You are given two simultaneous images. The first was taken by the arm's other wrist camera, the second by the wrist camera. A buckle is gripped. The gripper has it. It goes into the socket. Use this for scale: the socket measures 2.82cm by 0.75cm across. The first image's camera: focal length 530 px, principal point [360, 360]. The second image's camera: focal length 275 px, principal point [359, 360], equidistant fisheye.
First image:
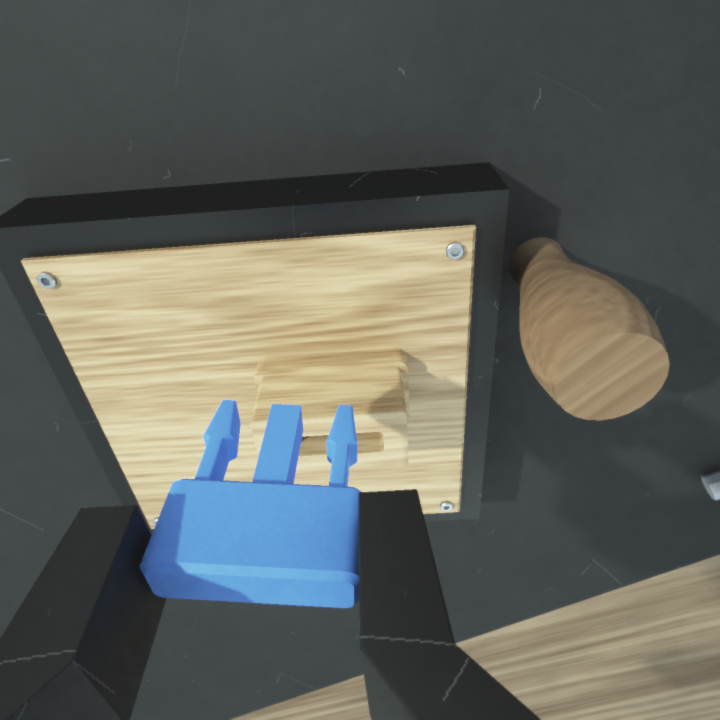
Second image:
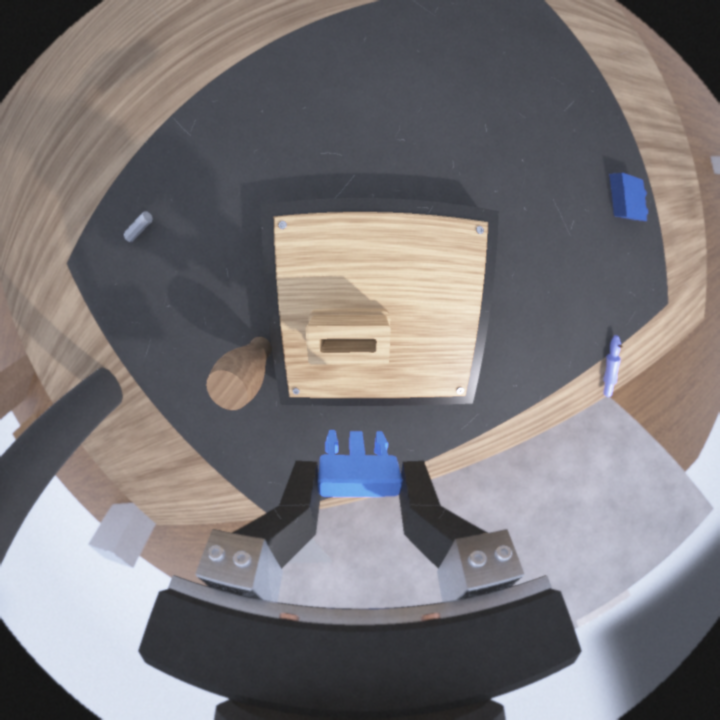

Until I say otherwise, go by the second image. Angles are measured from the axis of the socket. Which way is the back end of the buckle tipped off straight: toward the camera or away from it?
The back end is tipped toward the camera.
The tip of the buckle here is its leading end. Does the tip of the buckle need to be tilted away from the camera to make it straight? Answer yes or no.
no
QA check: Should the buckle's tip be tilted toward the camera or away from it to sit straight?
The tip should be tilted 5° toward the camera.
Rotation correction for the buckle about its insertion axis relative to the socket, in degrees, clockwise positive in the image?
-5
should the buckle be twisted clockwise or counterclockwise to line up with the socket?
counterclockwise
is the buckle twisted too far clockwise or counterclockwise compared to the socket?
clockwise
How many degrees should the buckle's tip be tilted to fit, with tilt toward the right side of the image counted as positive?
4°
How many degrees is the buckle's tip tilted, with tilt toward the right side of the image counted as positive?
-4°
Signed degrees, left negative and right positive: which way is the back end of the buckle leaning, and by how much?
+4°
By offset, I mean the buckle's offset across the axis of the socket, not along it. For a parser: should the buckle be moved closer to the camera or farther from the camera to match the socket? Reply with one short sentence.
It should be moved closer to the camera.
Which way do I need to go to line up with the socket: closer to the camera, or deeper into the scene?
Closer to the camera.
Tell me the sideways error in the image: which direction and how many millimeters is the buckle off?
Right, 5.8 mm
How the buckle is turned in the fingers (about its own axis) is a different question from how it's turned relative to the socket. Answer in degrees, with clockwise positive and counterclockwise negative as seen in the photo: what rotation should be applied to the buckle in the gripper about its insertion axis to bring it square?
-5°
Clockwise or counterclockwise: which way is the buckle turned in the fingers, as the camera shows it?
clockwise
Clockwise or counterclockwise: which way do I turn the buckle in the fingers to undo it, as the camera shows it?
counterclockwise
